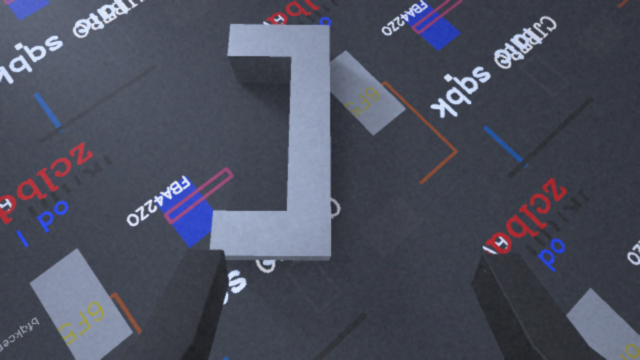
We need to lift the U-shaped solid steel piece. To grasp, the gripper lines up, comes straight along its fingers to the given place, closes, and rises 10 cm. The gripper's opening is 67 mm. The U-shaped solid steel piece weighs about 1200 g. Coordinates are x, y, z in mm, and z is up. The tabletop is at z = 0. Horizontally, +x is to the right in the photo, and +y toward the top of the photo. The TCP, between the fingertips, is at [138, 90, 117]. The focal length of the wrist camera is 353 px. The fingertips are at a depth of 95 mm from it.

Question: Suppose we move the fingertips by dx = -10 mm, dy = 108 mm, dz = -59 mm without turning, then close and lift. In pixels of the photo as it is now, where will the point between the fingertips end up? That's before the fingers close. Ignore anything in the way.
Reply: [315, 60]

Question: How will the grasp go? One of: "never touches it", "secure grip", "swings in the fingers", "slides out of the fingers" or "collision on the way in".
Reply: never touches it
